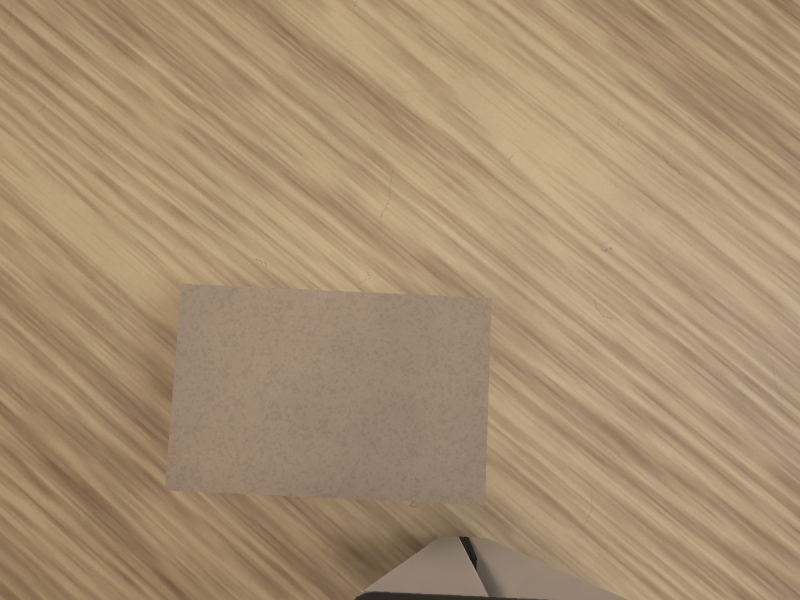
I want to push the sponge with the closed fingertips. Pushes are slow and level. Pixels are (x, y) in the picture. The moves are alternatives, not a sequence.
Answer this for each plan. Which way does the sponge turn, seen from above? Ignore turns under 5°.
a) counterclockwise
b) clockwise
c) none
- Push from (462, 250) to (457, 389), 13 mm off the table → b
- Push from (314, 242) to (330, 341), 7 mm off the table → c
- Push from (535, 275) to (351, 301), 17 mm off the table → c
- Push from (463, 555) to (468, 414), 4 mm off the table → a
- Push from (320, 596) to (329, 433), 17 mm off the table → c
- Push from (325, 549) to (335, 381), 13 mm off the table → c
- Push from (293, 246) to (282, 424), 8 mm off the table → a
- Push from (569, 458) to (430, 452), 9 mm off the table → b
